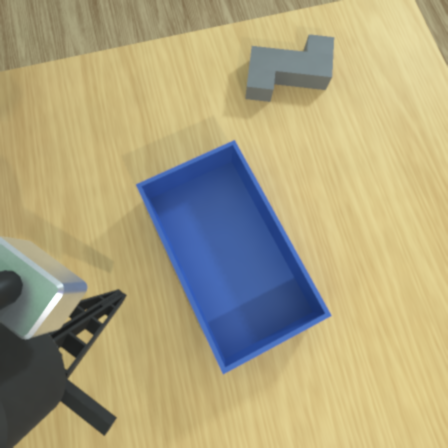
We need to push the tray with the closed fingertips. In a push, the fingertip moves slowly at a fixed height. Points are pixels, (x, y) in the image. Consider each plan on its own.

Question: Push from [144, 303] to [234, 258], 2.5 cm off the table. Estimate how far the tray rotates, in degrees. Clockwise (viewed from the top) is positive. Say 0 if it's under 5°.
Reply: -14

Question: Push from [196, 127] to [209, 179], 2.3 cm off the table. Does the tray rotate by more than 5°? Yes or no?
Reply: No

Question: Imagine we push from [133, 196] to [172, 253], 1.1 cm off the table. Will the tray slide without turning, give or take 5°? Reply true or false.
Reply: true

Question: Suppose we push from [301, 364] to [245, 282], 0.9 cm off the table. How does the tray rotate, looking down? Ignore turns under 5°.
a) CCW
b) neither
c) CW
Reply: b

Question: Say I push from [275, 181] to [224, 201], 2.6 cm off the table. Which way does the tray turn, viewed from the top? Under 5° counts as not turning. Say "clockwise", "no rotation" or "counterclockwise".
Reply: counterclockwise
